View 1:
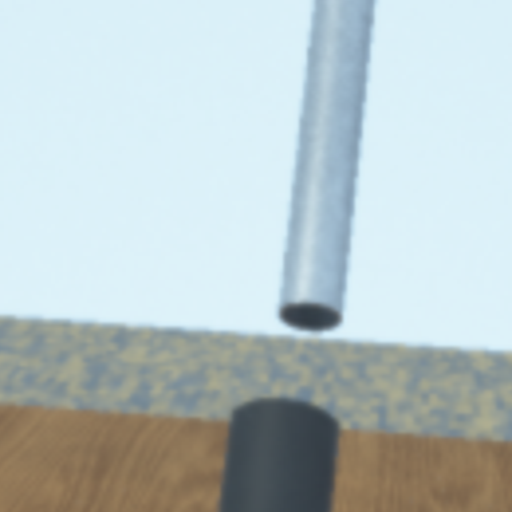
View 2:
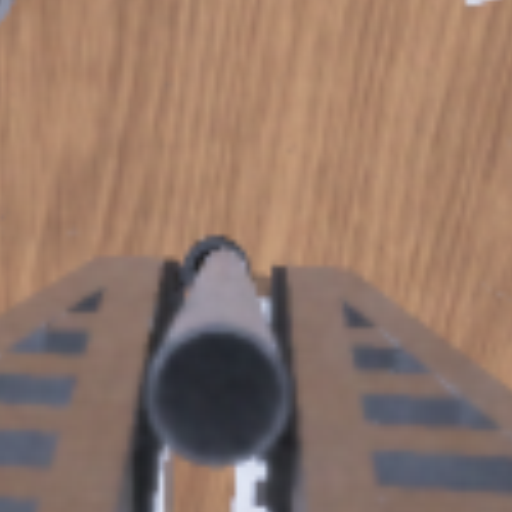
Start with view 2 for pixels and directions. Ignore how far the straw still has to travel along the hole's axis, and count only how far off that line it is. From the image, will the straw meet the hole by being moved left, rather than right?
Yes

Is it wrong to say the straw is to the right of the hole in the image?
No

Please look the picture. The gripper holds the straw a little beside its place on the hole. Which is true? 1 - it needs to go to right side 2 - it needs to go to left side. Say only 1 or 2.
2
